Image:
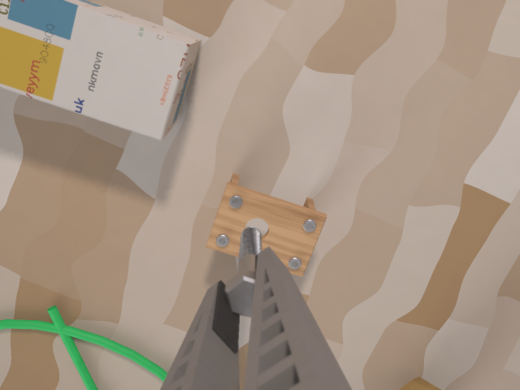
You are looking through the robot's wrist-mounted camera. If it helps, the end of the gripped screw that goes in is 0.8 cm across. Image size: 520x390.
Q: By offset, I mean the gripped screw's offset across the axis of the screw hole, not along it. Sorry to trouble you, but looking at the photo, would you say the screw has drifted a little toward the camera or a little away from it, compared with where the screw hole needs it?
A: toward

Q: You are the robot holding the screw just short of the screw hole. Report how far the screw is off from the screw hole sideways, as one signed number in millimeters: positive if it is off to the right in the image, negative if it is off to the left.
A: -2 mm
